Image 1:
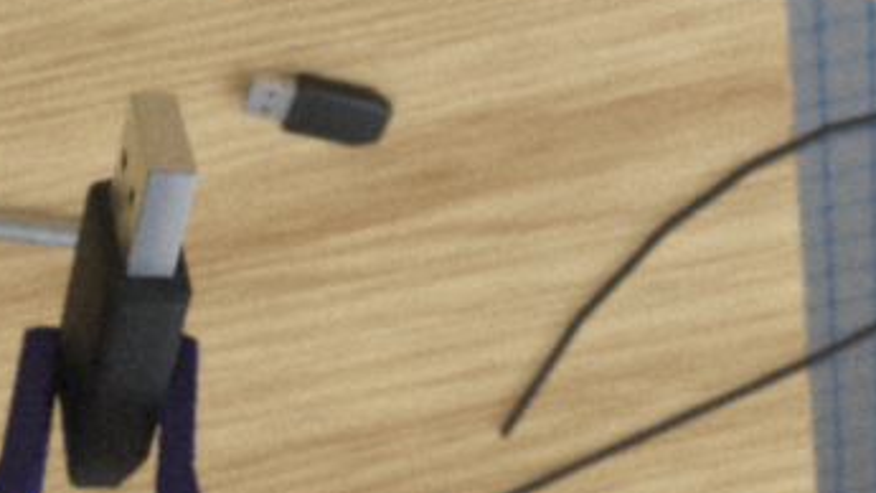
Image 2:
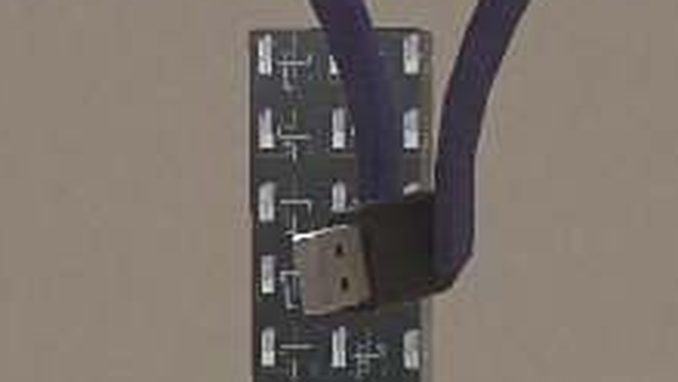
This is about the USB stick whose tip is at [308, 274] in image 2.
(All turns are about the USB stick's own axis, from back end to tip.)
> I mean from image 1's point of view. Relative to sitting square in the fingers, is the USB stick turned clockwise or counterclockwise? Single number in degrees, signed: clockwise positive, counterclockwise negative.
-12
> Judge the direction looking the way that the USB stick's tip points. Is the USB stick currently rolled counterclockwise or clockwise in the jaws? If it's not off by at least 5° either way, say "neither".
clockwise
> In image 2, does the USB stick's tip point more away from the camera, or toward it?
toward
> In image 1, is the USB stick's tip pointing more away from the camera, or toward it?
toward
